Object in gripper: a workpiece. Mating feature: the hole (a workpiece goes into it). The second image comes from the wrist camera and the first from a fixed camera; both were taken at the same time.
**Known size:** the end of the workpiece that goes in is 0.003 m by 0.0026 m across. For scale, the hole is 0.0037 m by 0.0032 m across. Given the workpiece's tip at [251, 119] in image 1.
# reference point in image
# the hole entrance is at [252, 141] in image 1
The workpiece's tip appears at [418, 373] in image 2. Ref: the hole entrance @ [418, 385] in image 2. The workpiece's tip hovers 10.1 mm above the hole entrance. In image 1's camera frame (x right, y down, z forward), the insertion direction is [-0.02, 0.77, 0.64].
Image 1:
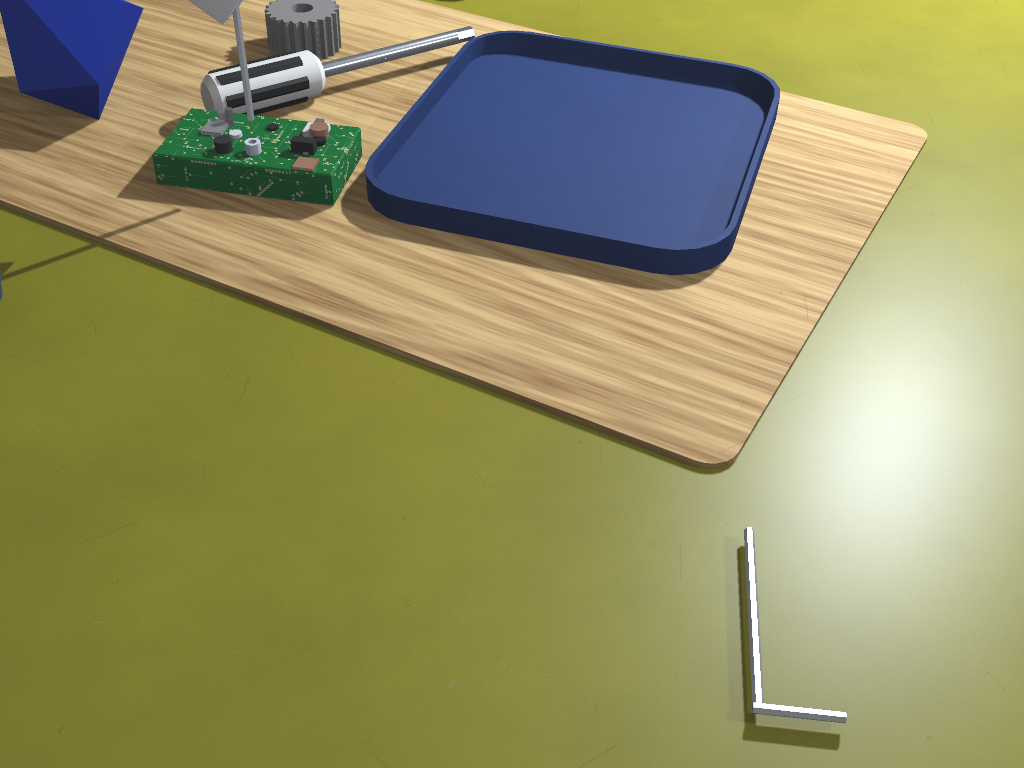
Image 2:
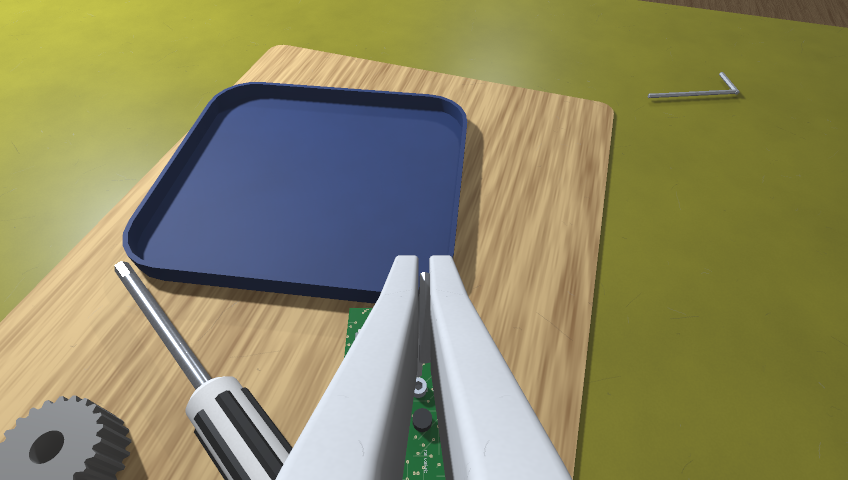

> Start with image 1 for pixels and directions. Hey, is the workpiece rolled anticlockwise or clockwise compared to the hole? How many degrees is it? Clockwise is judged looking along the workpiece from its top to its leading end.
Unclear from this view: somewhere between 4° clockwise and 27° anticlockwise. I'd look again from closer, or from another side.
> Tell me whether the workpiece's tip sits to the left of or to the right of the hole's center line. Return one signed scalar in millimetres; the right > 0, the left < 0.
+0.6
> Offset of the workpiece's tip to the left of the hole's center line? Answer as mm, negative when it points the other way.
-0.6
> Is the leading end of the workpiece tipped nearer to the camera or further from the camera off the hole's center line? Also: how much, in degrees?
further, 2°
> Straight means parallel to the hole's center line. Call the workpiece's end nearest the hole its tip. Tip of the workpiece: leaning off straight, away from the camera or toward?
Away
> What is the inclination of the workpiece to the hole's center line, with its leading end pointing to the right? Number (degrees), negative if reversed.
+1
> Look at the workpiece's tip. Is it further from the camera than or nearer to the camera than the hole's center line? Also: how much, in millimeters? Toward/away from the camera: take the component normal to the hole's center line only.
nearer, 0.3 mm
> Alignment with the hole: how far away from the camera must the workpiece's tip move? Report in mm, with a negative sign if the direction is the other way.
+0.3
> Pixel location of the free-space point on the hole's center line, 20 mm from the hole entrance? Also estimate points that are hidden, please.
[246, 96]
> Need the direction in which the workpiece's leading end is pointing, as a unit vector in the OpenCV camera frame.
[-0.01, 0.75, 0.67]
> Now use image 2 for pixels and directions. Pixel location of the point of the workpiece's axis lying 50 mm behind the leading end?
[423, 305]
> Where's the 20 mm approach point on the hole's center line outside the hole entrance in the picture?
[417, 364]
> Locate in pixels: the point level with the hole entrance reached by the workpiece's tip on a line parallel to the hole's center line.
[418, 383]
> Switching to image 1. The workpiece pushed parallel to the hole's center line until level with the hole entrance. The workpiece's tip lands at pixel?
[253, 141]
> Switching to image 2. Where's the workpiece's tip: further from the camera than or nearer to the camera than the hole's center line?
further
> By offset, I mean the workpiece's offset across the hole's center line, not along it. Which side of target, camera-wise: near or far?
Far.
